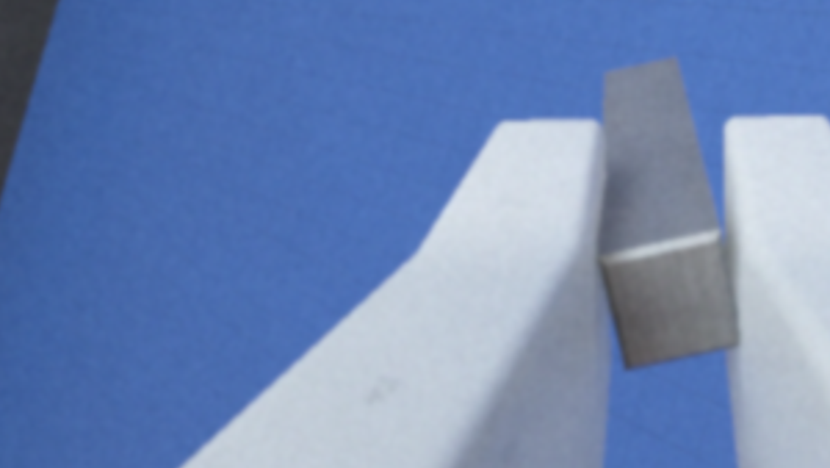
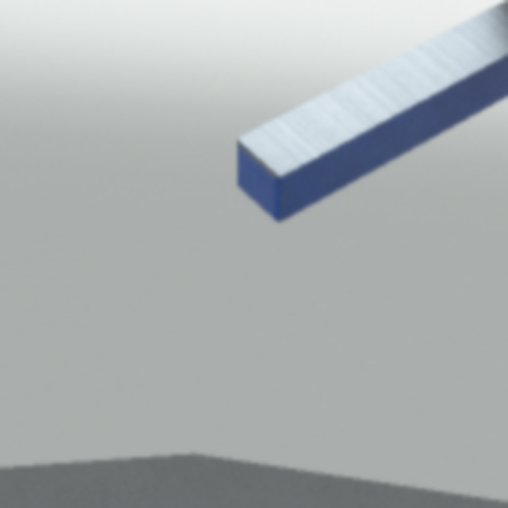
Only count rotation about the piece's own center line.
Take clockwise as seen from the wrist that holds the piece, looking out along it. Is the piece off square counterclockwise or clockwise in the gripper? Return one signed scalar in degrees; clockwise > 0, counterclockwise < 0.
-11
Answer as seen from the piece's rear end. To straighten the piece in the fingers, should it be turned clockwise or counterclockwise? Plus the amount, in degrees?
clockwise, 11°
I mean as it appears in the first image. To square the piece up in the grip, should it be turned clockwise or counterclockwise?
clockwise
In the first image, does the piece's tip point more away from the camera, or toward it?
away
